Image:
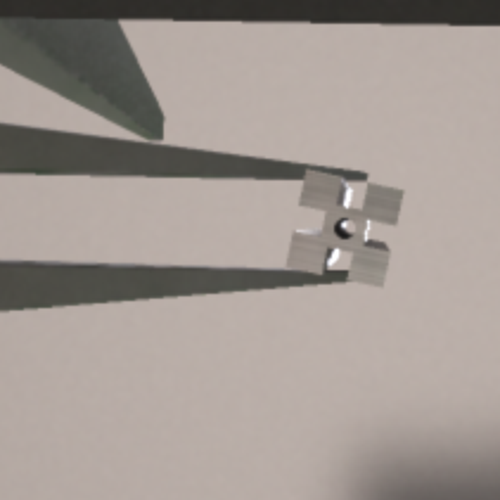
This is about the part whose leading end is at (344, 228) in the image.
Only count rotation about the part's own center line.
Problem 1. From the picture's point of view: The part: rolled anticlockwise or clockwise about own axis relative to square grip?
clockwise
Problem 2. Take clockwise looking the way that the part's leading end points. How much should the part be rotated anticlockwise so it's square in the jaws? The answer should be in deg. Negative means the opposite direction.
-11
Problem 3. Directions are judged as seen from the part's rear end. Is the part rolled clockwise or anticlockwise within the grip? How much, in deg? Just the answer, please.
anticlockwise, 11°
